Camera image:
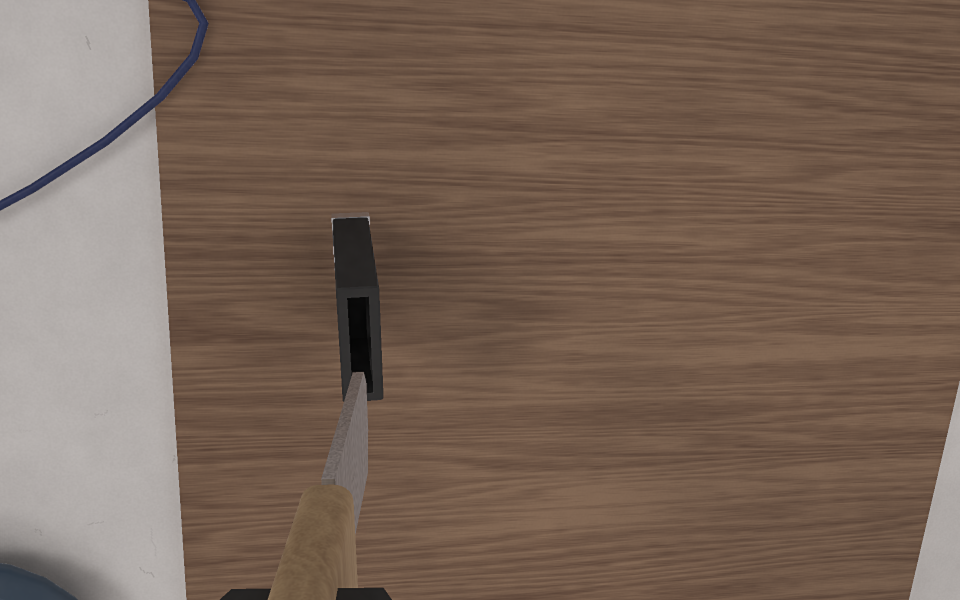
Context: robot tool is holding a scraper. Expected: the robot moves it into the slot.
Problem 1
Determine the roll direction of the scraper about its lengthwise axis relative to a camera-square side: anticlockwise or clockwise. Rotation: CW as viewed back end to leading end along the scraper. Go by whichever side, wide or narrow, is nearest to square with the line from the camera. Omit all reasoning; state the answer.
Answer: Anticlockwise

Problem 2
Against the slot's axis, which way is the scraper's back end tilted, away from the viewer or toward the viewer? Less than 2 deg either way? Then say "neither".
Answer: Toward

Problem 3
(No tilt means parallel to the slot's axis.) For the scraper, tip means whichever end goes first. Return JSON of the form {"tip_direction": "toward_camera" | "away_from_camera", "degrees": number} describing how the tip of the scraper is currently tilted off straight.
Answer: {"tip_direction": "away_from_camera", "degrees": 6}

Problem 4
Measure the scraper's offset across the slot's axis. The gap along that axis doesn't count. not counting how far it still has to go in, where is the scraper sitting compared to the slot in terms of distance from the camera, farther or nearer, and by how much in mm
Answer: farther, 2.2 mm

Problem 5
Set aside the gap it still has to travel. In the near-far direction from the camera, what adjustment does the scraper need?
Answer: Move it nearer the camera.

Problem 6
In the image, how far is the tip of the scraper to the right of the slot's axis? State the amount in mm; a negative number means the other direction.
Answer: -0.3
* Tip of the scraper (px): x=364, y=406
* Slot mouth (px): x=360, y=346
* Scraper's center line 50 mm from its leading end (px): x=331, y=541
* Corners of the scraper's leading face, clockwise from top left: x=361, y=382, x=366, y=382, x=368, y=429, x=363, y=429
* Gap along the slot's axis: 23.8 mm
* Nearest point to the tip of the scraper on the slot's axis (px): x=365, y=397
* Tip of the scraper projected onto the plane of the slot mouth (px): x=359, y=354
